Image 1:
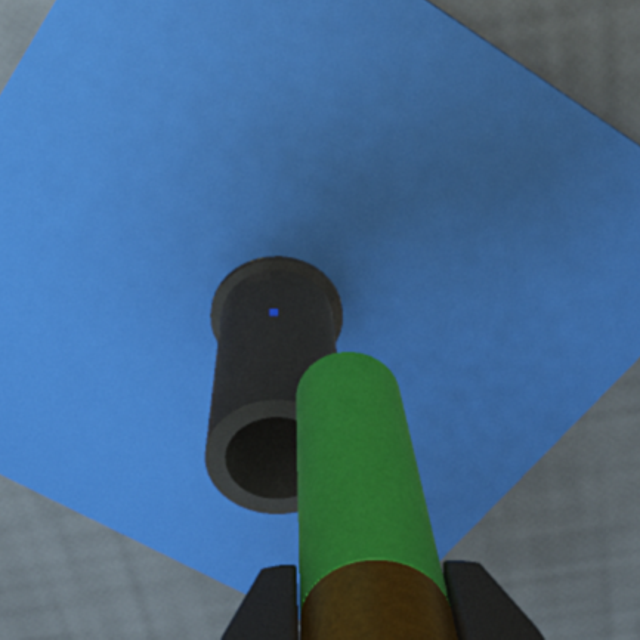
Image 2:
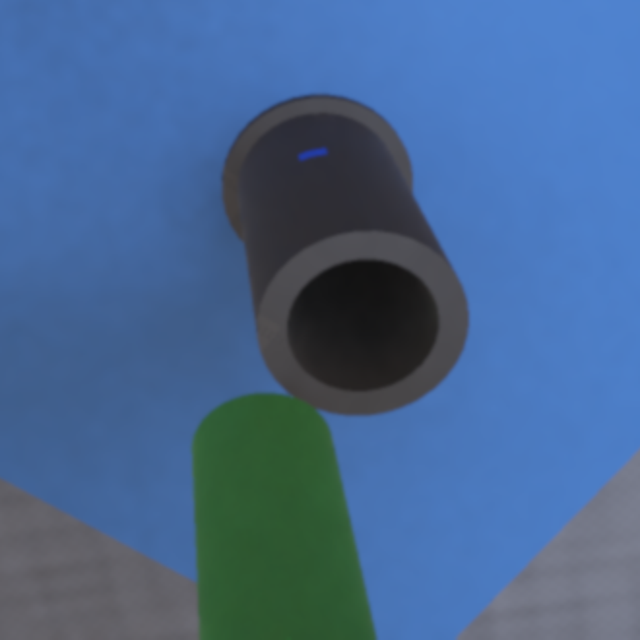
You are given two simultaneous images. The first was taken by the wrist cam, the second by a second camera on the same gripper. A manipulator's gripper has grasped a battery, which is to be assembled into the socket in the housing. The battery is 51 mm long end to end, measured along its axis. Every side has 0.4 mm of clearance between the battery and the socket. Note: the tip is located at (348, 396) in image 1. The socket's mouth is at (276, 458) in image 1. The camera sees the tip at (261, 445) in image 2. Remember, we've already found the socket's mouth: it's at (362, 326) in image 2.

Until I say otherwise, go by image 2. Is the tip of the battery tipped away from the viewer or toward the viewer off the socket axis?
Toward
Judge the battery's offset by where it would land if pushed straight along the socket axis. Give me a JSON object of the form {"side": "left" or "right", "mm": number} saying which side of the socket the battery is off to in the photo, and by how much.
{"side": "left", "mm": 12.4}
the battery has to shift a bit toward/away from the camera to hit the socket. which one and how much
toward, 10.2 mm
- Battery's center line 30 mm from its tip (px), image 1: (372, 598)
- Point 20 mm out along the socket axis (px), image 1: (276, 596)
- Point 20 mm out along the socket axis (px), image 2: (409, 469)
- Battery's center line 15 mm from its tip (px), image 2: (278, 576)
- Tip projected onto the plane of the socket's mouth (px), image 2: (260, 433)
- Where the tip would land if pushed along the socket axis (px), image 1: (346, 387)
